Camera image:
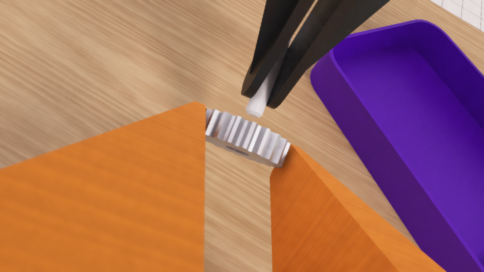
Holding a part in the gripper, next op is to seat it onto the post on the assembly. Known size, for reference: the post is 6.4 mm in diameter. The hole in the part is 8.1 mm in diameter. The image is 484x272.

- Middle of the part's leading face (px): (246, 128)
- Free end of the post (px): (252, 115)
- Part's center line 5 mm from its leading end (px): (240, 143)
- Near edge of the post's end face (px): (253, 114)
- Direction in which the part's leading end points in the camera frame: [0.37, -0.92, 0.14]
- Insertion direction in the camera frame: [0.36, -0.92, 0.15]
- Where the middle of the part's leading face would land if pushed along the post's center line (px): (256, 103)

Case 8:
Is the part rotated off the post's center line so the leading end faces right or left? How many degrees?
Right, 1°

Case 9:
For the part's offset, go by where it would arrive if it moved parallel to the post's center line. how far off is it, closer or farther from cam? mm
closer, 17.8 mm

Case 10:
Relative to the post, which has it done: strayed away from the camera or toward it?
toward
